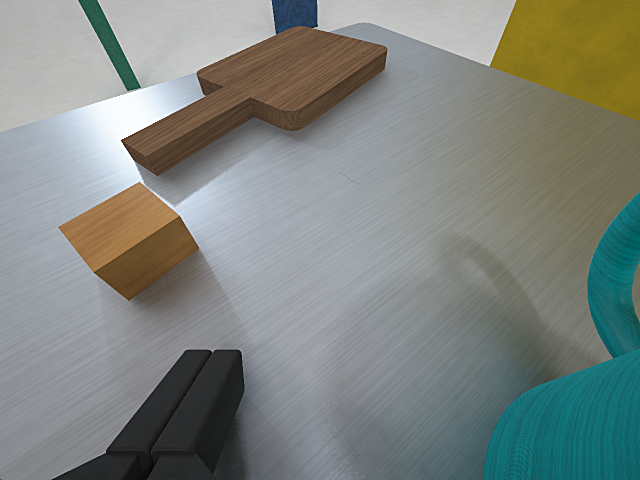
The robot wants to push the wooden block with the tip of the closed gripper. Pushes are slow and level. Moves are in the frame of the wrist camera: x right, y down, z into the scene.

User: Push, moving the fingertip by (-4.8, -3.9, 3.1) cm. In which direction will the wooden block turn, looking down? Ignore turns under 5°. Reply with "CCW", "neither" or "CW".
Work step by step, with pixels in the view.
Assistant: The push goes from (215, 370) to (131, 251).
In the view, it goes mostly up.
The center of mass is at (134, 238). Projected to the push's height, it's at (140, 245).
The push's line passes left of the center of mass.
Pushing up, left of the center of mass, turns it clockwise.
Answer: CW
